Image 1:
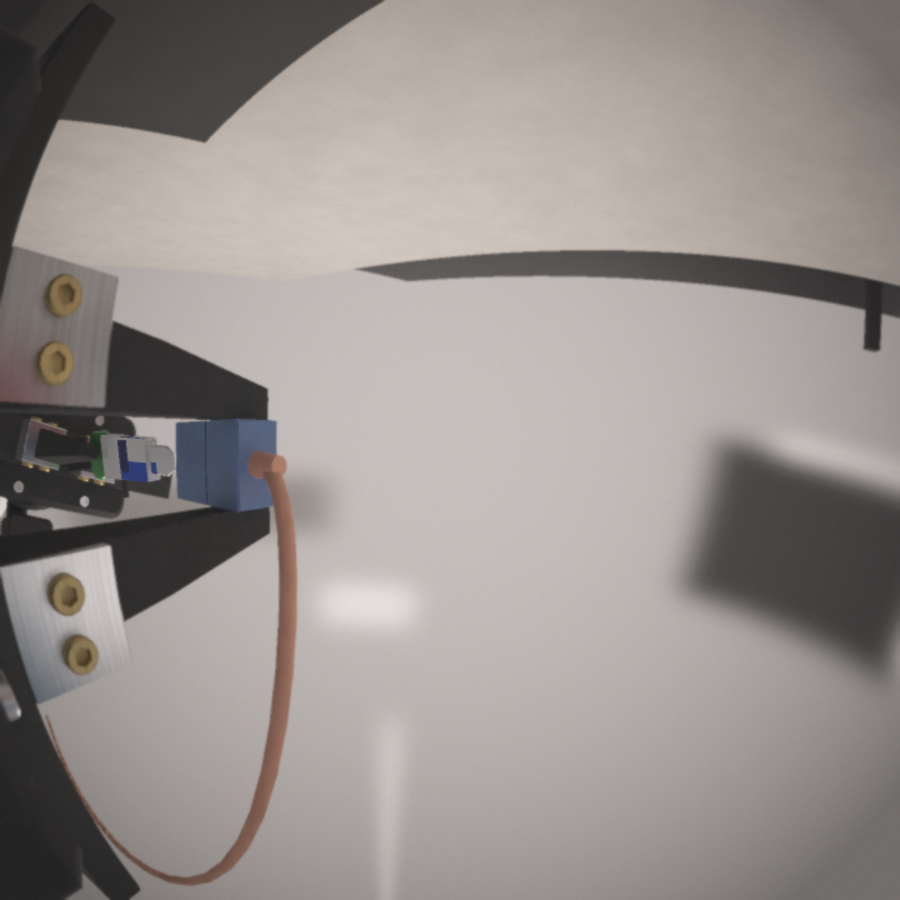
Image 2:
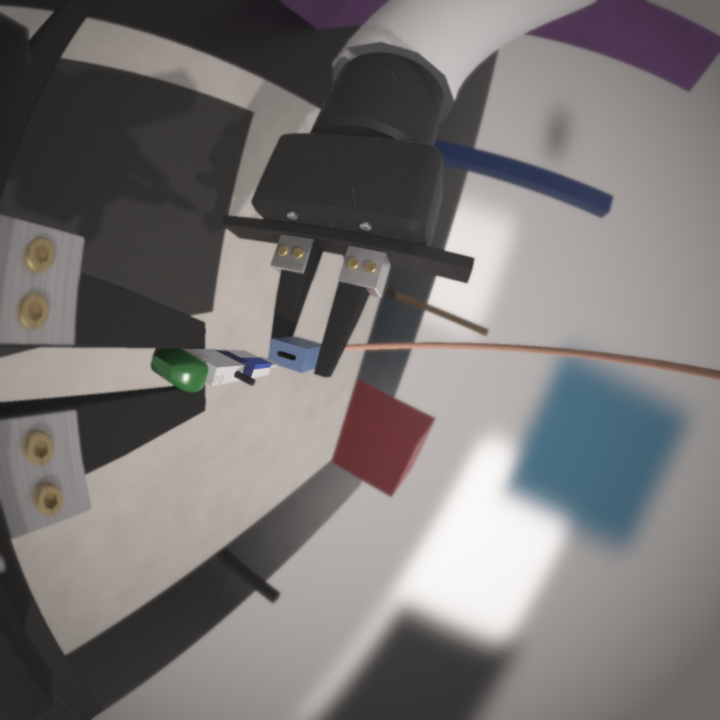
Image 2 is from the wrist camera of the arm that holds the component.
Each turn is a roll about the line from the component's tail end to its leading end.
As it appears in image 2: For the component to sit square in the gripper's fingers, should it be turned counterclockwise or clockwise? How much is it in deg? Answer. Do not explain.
counterclockwise, 21°
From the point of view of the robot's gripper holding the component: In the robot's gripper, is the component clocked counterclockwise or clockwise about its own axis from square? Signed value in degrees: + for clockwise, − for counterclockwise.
21
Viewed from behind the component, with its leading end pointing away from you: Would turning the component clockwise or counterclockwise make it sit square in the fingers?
counterclockwise
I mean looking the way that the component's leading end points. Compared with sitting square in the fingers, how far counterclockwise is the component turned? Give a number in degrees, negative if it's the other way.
-21
